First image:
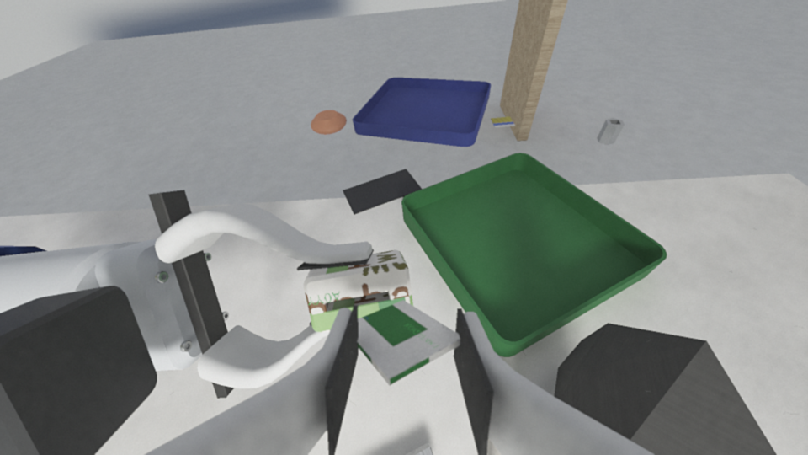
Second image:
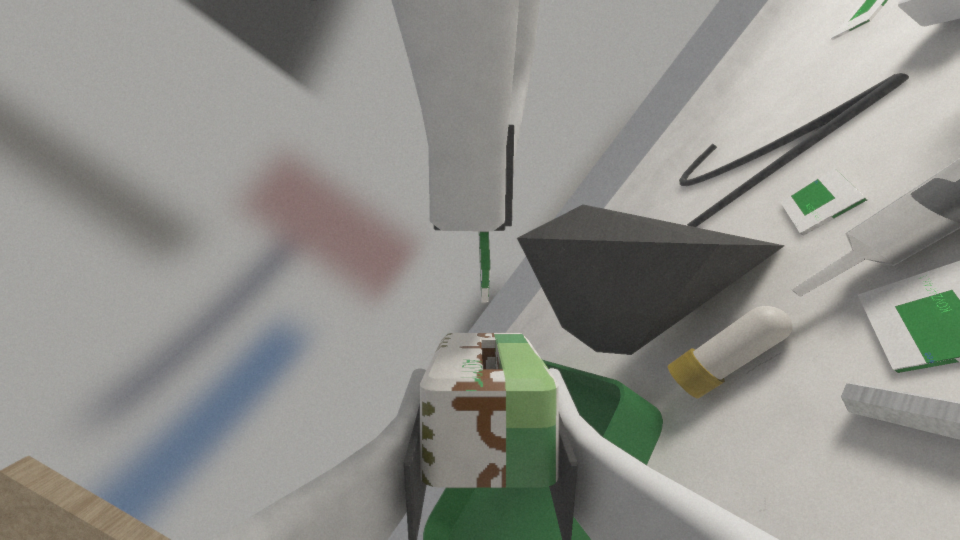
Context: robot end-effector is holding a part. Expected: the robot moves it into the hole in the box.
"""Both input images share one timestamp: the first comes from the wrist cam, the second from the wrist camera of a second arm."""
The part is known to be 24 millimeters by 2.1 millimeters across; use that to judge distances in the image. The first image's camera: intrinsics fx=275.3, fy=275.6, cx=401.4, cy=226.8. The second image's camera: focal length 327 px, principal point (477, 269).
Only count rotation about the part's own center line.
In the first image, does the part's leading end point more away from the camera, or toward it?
away
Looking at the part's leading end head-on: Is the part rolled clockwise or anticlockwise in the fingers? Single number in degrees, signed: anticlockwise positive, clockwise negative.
-10.9
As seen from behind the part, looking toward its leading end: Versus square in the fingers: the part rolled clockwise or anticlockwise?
anticlockwise
